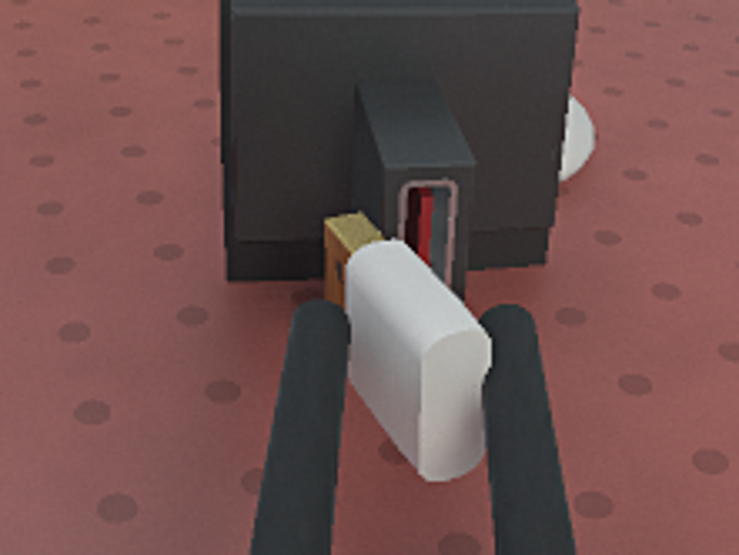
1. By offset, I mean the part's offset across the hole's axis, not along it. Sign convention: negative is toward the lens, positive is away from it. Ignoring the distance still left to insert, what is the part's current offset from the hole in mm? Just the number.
-4.1
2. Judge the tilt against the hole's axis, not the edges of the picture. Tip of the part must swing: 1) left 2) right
2
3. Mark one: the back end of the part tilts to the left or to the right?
right
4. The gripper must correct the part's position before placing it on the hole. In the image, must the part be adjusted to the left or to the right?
To the right
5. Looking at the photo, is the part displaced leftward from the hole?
Yes
